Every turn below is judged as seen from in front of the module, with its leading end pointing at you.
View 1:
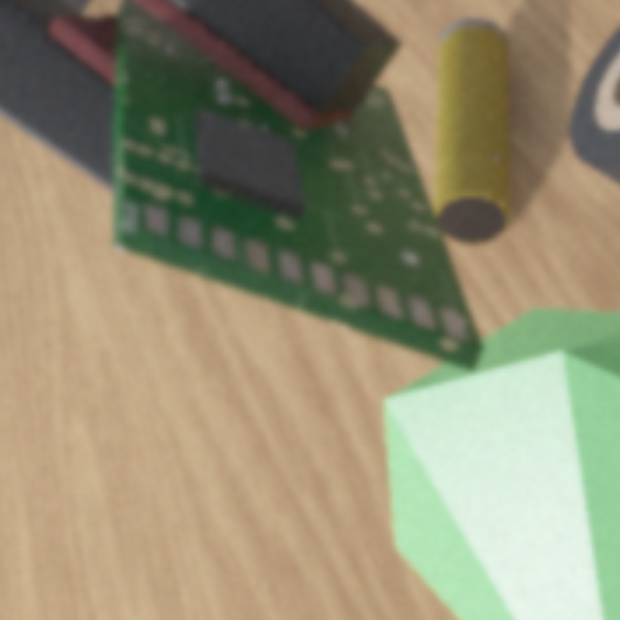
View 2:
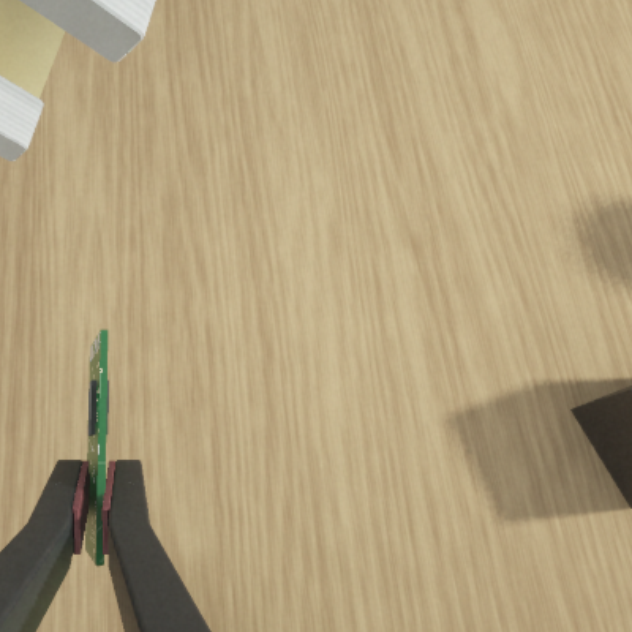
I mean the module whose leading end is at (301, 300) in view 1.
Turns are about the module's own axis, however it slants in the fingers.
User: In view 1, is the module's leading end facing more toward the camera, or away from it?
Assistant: toward
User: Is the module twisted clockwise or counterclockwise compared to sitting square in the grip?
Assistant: counterclockwise
